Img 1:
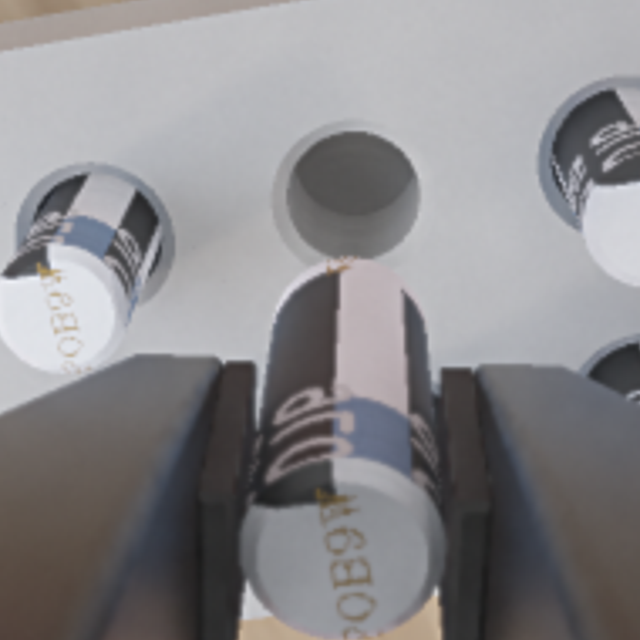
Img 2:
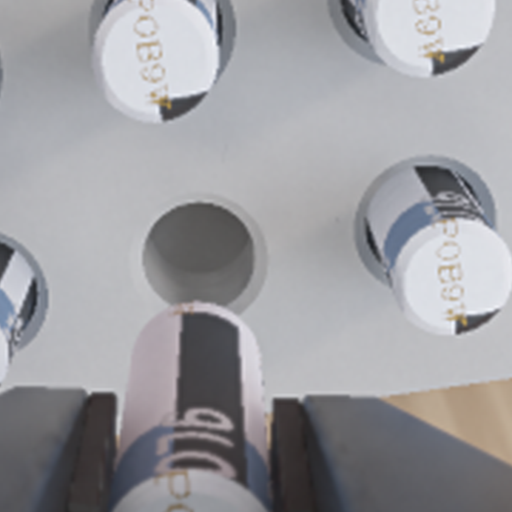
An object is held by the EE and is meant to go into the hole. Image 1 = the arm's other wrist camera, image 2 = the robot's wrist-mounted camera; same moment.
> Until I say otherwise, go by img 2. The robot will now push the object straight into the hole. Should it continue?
Yes. It's lined up and straight, so guide it straight in.
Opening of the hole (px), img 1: (353, 201)
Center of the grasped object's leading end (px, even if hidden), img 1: (349, 326)
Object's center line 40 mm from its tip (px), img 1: (343, 527)
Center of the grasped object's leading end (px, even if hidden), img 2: (195, 360)
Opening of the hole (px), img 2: (198, 261)
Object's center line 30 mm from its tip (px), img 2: (192, 478)
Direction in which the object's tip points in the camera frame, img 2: [0.05, -0.41, 0.91]
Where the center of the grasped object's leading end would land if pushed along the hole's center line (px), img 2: (198, 258)
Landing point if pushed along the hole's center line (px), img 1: (353, 205)
